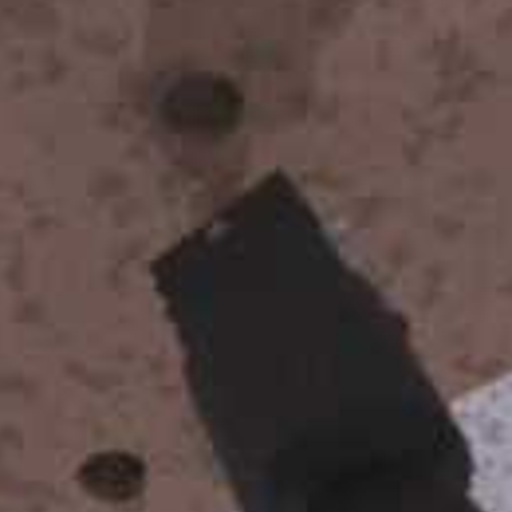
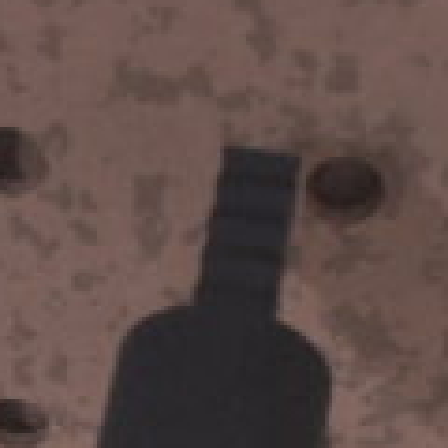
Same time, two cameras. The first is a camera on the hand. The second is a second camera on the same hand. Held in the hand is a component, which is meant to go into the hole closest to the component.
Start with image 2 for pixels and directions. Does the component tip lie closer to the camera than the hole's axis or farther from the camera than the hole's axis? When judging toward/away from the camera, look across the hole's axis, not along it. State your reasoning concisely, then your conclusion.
Image 2: tip at [263, 171], hole at [342, 192]
Image 1: tip at [217, 212], hole at [204, 109]
Let g be the gap along the axis, d the offset away from image 2's camera, and s the offset to the right in image 2
s ≈ -7.9 mm
In image 2 it looks -2.3 mm out along the axis: 0.58 g + 0.82 d + 0.03 s = -2.3
In image 1 it looks 10.1 mm out along the axis: 0.5 g - 0.51 d - 0.7 s = 10.1
Solving: g = 3.8 mm, d = -5.2 mm
Answer: Closer
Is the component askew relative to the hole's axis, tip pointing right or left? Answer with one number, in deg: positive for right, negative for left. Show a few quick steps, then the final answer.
Tip at [263, 171]
30 mm back along its center line: [215, 421]
If it were straight, that would be at [253, 379]
The difference has a component of 38.8 px left
At about 11.43 px/mm, that's 38.8 / 11.43 = 3.4 mm
Its rear end leans asin(3.4 / 30) = 7° that way, so its tip points right
Answer: 7
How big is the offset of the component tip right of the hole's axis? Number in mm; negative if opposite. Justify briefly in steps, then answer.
Tip at [263, 171], hole at [342, 192]
Gap along the axis ≈ 3.9 mm
Pushed straight in, it lands at [264, 147]
Its miss has a component of 78.8 px left
Scale that way ≈ 10.03 px/mm
Offset = 78.8 / 10.03 = 7.9 mm
Answer: -7.9
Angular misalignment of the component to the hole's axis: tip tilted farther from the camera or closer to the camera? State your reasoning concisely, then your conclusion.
If it were straight, the component would be seen about 34° from end-on
It's seen about 46° from end-on
Its rear end leans 46 - 34 = 12° farther from the camera, so its tip points closer to the camera
Answer: Closer
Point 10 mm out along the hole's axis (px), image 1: [209, 163]
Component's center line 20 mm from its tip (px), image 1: [273, 322]
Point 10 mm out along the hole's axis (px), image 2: [342, 254]
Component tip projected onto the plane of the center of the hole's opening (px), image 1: [215, 191]
